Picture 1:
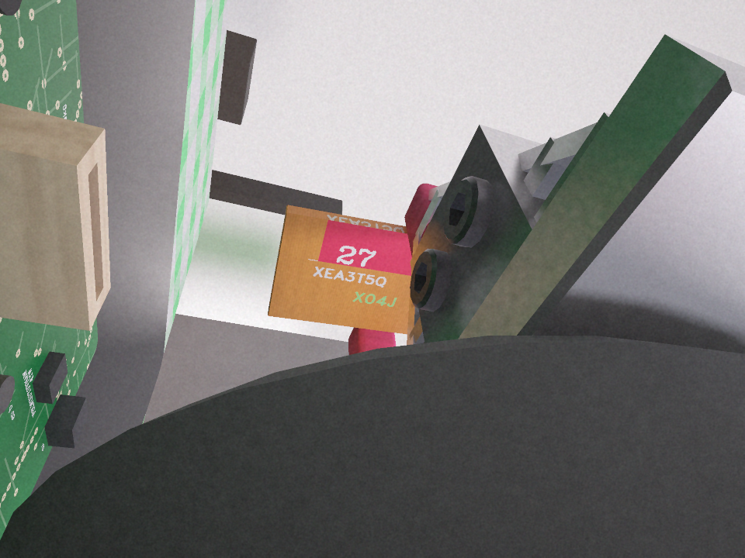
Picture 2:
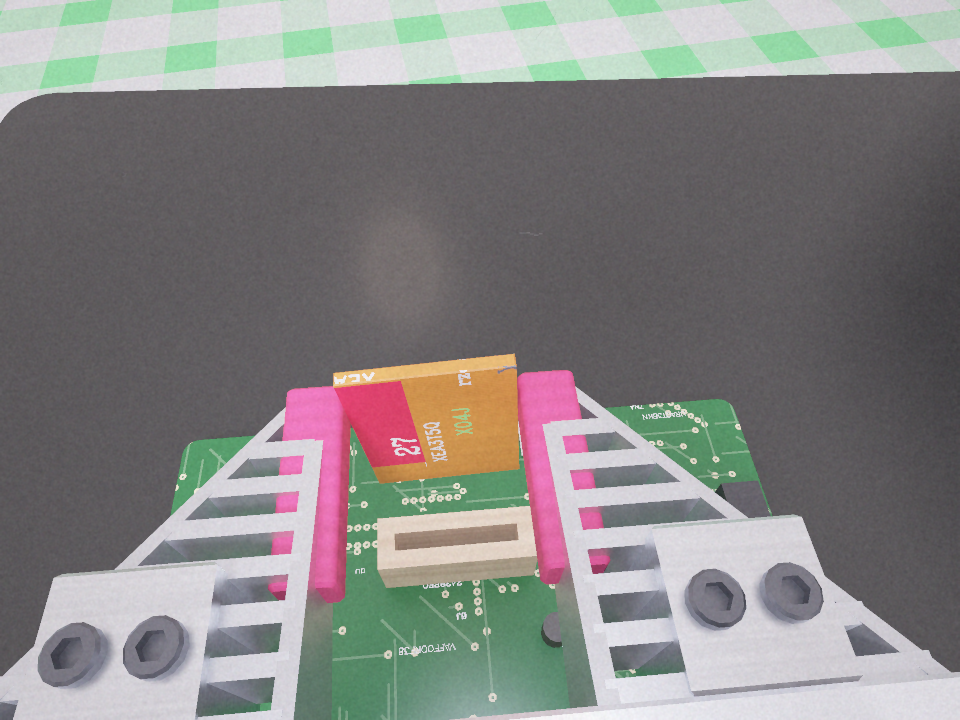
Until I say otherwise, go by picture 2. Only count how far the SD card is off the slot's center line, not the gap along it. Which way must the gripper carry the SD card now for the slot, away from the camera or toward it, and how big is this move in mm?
Toward the camera, 1.9 mm.
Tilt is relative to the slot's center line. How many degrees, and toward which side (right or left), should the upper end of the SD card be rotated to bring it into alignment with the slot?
3.1° to the right
